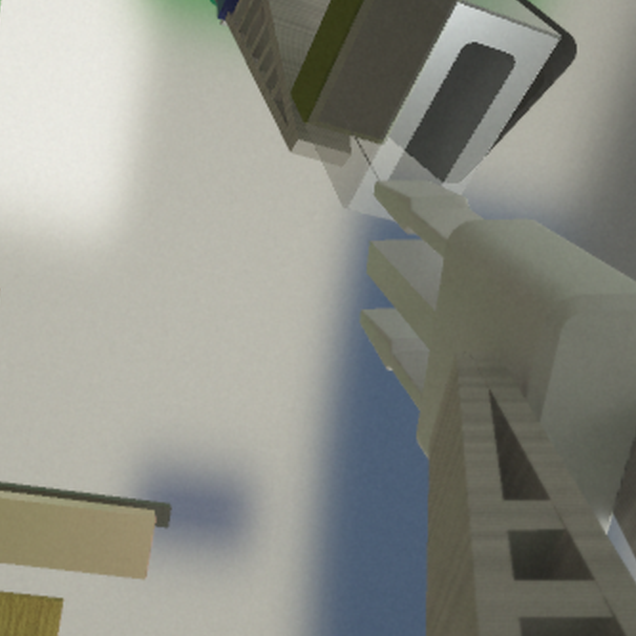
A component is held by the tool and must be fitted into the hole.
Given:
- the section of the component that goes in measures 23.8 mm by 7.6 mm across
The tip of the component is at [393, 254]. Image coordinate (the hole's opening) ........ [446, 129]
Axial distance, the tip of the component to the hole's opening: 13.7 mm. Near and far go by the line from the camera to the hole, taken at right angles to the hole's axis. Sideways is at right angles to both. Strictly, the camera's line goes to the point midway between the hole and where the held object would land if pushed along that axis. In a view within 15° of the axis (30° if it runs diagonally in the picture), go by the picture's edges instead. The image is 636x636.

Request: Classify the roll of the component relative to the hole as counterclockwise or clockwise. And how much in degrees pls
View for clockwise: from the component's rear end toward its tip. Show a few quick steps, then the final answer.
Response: Across its tip, its midline runs from [384, 323] to [402, 180]
Matched to the hole, that would run from [364, 321] to [424, 183]
So it's rolled about 17° counterclockwise
Answer: counterclockwise, 17 degrees
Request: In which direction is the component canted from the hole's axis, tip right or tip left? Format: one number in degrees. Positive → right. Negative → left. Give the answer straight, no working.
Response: -9
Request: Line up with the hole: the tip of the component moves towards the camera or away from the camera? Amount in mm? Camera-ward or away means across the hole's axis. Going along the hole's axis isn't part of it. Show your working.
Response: Tip at [393, 254], hole at [446, 129]
Gap along the axis ≈ 13.7 mm
Pushed straight in, it lands at [366, 203]
Its miss has a component of 20.2 px away from the camera
Scale that way ≈ 5.38 px/mm
Offset = 20.2 / 5.38 = 3.8 mm
Answer: towards, 3.8 mm
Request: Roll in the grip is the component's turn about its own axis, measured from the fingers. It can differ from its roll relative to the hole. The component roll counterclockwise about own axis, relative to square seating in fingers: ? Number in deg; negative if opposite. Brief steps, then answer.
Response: Across its tip, its midline runs from [384, 323] to [402, 180]
Square in the fingers, that would run from [383, 323] to [403, 180]
So it's rolled about 0°
Answer: 0
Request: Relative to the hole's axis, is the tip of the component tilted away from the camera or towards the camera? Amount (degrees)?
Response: away, 13 degrees
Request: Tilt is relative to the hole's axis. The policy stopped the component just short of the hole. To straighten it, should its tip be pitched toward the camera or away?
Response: Its tip should be pitched toward the camera.
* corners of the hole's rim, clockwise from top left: [466, 38], [520, 57], [428, 206], [380, 193]
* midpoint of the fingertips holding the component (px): [538, 398]
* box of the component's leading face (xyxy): [359, 180, 429, 324]
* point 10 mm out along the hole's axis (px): [472, 162]
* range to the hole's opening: 12.1 cm
